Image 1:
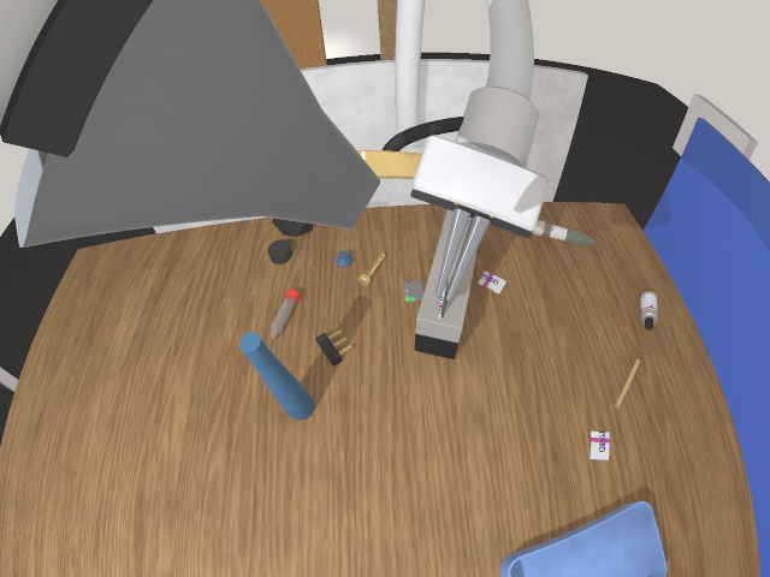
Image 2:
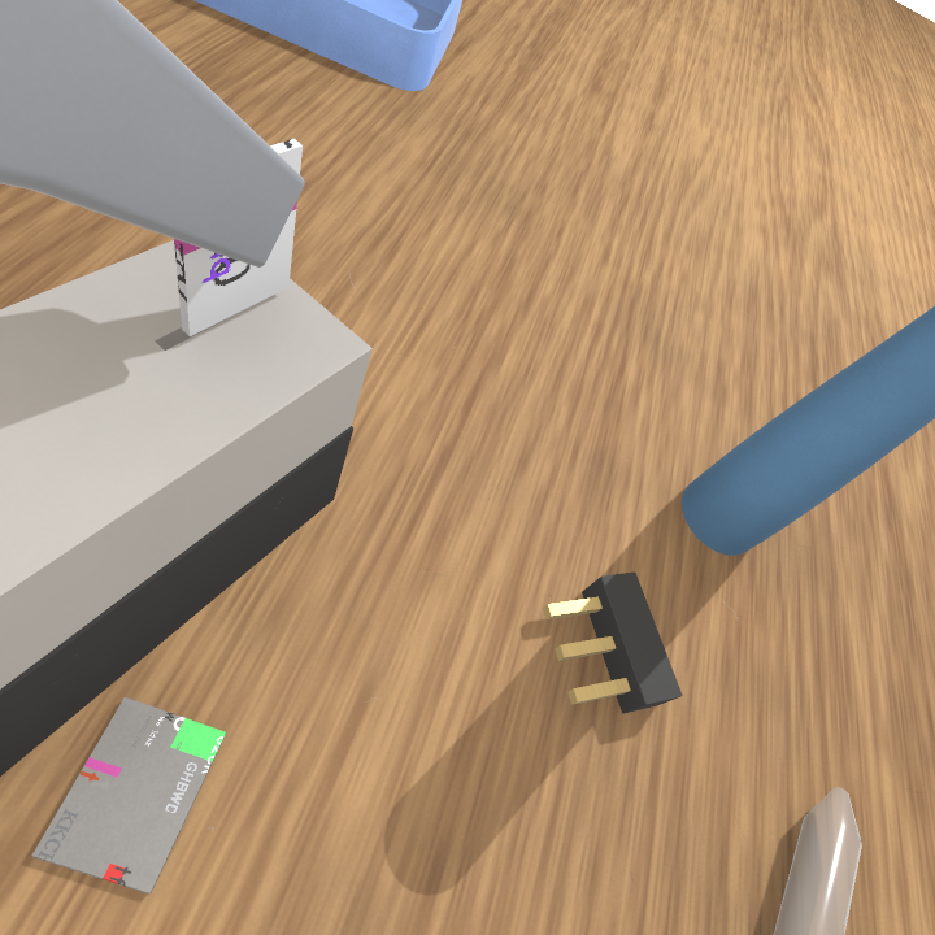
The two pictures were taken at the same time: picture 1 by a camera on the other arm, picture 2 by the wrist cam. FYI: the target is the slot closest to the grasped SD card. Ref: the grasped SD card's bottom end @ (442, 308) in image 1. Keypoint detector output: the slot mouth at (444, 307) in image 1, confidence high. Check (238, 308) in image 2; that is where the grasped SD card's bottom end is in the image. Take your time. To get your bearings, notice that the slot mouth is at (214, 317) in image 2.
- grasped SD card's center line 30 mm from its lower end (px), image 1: (444, 290)
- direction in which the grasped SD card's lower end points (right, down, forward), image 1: [0.05, 0.61, 0.79]
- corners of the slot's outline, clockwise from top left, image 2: (154, 341), (259, 288), (269, 296), (165, 350)
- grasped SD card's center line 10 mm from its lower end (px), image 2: (238, 268)
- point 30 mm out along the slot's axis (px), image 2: (210, 182)
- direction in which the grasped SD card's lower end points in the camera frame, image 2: [-0.30, 0.52, 0.80]
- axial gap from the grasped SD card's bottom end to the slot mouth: 1.9 mm
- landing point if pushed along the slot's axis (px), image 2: (238, 315)
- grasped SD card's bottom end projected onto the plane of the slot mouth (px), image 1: (441, 310)
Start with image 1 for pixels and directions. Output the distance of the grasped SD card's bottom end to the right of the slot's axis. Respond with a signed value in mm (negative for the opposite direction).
-2.2
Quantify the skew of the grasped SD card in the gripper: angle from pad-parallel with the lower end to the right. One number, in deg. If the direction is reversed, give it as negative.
11
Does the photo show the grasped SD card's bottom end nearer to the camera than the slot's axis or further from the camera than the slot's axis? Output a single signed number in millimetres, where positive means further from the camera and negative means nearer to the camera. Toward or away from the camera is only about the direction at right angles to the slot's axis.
-3.9
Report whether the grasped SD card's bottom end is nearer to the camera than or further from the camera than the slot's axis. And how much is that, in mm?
nearer, 3.9 mm
